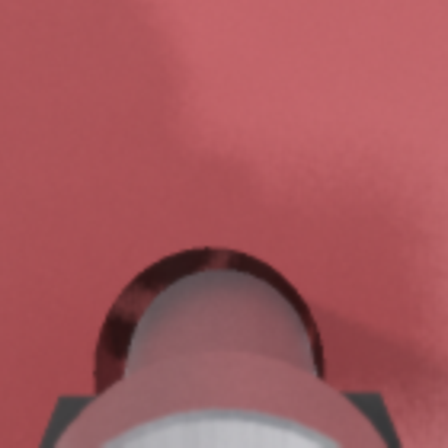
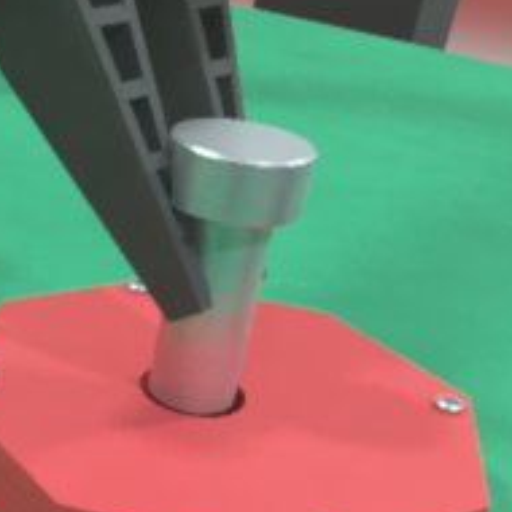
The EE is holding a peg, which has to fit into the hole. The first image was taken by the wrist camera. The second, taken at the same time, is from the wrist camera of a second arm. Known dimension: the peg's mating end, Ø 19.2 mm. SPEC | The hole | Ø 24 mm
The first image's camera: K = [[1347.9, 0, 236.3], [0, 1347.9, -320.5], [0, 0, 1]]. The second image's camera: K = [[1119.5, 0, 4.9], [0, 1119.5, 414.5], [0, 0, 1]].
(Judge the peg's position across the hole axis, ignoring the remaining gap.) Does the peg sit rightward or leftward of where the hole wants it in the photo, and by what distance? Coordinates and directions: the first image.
Rightward, 1 mm
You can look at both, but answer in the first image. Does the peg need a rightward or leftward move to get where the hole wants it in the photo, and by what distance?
Leftward, 1 mm
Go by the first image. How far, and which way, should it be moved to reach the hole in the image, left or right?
1 mm left
